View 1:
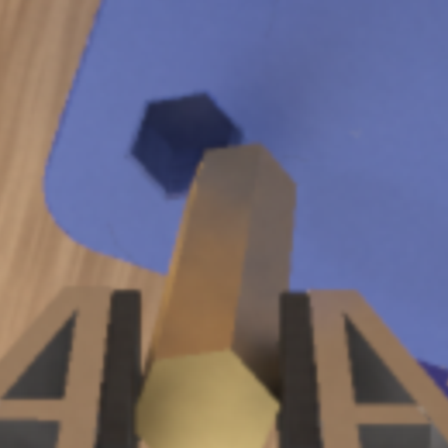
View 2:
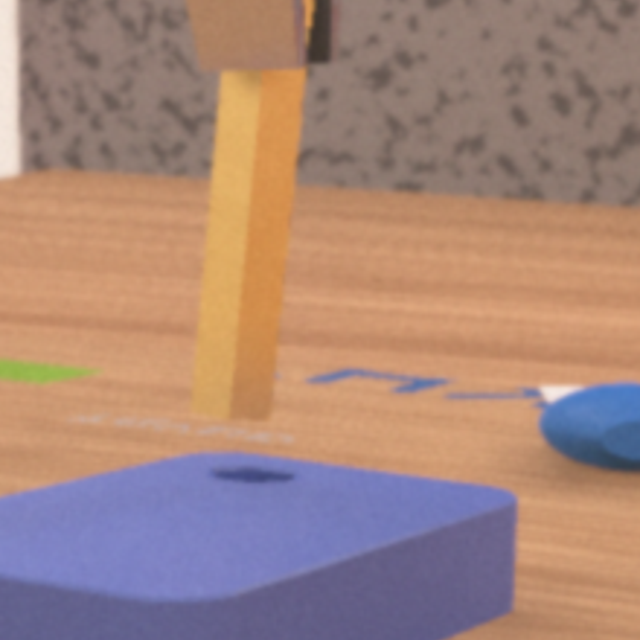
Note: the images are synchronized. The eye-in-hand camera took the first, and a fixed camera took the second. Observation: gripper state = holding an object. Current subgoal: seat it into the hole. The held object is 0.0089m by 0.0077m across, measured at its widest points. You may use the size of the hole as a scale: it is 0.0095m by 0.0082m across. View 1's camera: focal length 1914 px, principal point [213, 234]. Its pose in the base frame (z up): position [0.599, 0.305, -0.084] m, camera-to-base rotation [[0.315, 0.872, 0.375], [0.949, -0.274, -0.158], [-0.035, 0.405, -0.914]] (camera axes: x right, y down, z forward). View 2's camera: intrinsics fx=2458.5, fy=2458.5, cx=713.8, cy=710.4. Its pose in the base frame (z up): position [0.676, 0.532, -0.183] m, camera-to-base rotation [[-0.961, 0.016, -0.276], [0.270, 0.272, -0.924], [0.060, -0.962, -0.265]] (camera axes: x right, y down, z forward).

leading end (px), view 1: [241, 192]
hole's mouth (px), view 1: [186, 146]
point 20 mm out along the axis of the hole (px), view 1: [173, 246]
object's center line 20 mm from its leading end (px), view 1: [226, 282]
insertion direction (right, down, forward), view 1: [0.03, -0.40, 0.91]
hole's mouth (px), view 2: [253, 473]
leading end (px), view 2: [231, 413]
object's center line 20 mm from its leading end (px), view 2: [250, 211]
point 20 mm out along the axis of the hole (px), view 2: [255, 276]
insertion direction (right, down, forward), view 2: [-0.06, 0.96, 0.27]
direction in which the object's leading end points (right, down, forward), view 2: [-0.14, 0.96, 0.24]
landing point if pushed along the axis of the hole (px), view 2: [230, 480]
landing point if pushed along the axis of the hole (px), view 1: [243, 161]
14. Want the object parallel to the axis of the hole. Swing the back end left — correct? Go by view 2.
yes
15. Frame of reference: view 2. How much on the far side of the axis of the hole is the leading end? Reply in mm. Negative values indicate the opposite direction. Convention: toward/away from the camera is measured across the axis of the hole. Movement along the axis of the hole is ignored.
-4.2
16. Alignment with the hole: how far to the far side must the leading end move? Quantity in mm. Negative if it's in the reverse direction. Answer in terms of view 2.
4.2
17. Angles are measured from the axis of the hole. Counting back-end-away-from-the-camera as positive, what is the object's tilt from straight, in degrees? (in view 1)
-4.5 degrees
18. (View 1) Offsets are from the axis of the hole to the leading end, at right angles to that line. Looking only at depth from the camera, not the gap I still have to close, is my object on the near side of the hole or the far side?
It's on the far side.
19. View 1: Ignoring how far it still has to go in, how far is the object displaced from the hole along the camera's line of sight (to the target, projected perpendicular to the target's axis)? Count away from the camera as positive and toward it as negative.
+0.8 mm
